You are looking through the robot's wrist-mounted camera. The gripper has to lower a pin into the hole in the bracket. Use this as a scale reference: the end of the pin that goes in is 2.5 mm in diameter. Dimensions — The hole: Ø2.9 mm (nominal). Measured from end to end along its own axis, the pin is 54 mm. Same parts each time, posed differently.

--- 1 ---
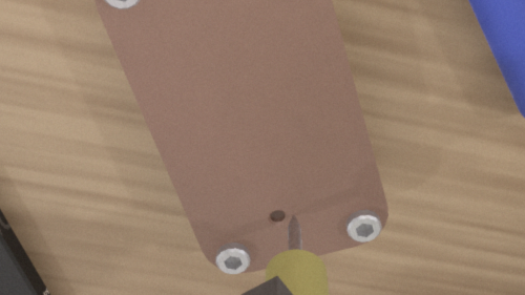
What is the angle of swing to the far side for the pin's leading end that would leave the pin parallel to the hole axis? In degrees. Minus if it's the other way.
-4
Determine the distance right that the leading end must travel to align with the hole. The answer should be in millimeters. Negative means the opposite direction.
-3.1
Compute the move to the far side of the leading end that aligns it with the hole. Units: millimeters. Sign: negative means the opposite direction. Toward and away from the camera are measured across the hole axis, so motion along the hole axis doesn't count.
0.3
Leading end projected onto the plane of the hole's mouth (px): (293, 214)

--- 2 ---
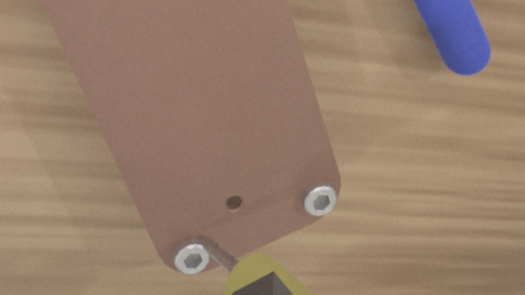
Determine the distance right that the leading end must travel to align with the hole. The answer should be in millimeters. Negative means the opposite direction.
8.3
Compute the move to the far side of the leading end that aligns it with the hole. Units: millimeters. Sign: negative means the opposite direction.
-2.3
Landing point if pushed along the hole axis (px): (197, 231)

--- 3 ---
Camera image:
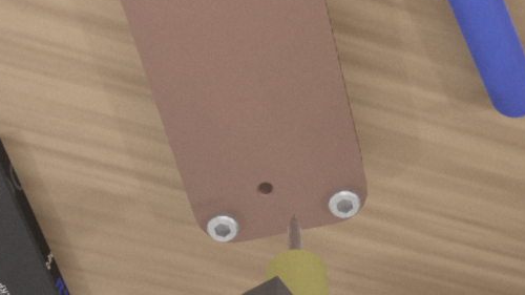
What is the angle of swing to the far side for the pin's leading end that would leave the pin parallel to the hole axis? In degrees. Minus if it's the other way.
0
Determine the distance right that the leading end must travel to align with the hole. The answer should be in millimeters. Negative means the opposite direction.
-5.7
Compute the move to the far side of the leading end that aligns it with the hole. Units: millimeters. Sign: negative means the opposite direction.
3.4
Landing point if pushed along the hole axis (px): (292, 175)

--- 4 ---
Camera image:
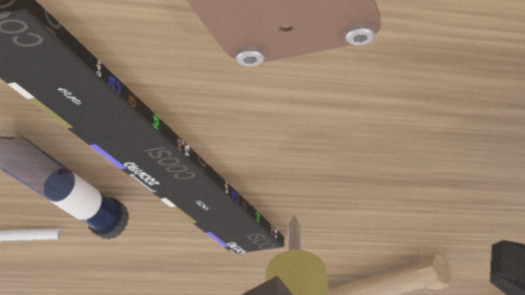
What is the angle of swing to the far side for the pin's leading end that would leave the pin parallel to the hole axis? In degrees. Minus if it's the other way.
-34
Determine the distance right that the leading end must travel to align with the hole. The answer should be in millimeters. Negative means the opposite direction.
0.5
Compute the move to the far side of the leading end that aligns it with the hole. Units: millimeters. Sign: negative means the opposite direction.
2.4
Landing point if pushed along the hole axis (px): (283, 24)

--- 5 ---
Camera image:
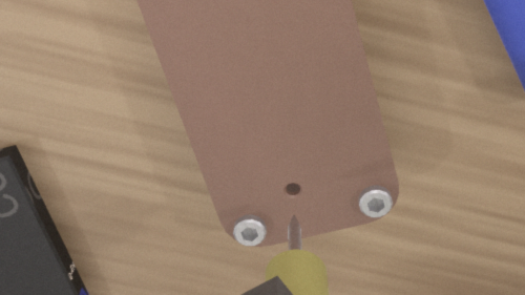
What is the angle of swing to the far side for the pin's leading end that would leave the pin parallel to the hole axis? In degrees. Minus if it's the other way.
0
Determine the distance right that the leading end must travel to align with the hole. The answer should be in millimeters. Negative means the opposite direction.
0.0
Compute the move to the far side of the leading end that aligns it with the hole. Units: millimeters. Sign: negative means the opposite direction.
0.0
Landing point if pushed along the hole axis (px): (293, 190)

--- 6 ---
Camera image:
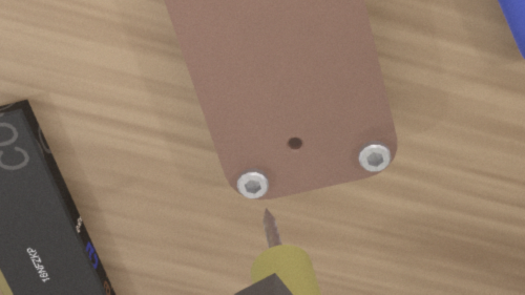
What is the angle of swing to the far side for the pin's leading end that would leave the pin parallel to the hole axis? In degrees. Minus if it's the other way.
2
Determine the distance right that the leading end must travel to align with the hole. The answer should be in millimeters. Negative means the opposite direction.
6.0
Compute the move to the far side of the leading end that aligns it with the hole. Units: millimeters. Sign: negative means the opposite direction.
-3.6
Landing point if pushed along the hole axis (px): (267, 159)

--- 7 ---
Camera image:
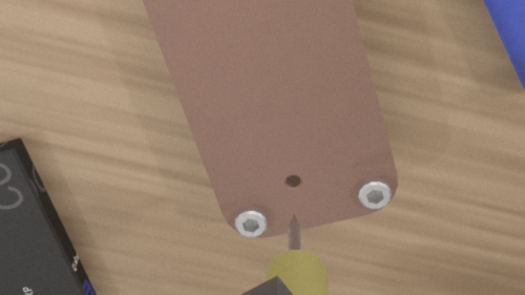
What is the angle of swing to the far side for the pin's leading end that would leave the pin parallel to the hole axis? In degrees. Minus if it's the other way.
0
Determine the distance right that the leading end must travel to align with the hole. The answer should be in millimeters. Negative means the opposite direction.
0.1
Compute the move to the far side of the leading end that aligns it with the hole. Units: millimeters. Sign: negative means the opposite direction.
0.0
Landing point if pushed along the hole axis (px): (292, 182)

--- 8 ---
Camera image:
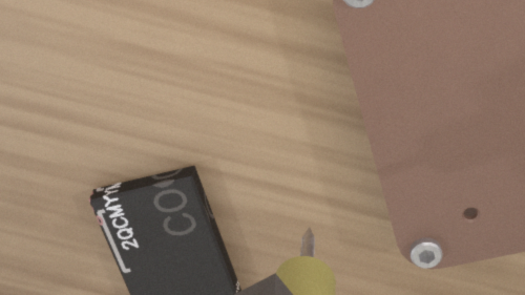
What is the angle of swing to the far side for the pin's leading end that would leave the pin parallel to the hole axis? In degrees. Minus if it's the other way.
-3
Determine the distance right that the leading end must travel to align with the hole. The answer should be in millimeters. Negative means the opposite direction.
32.3
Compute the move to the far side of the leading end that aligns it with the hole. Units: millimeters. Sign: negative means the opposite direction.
11.2
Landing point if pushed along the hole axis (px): (308, 194)
